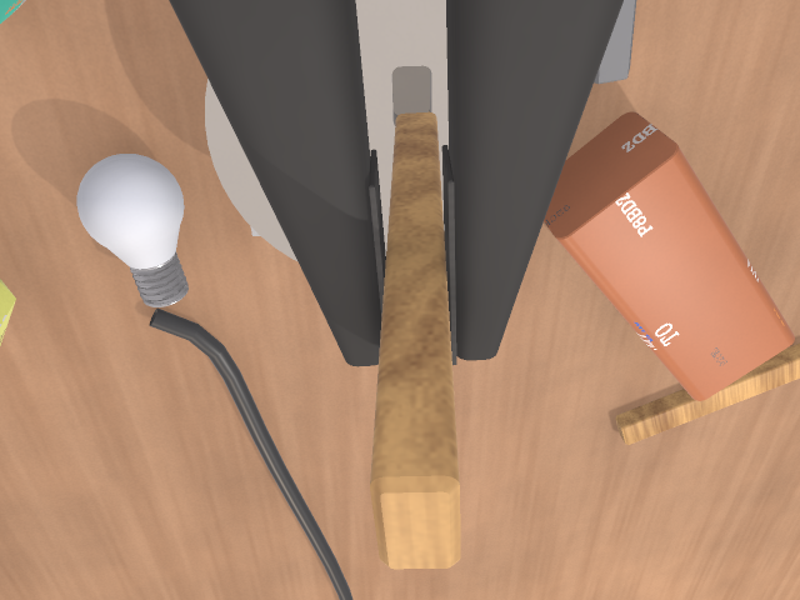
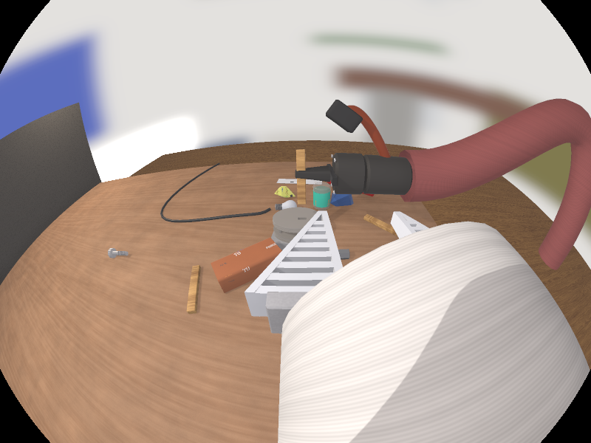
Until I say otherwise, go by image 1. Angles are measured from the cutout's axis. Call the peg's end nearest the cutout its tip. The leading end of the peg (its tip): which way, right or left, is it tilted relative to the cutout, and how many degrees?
Right, 2°
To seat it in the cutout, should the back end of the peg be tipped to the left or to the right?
right
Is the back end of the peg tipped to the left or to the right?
left
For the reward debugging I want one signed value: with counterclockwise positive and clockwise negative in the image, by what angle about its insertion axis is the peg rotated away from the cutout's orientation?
2°
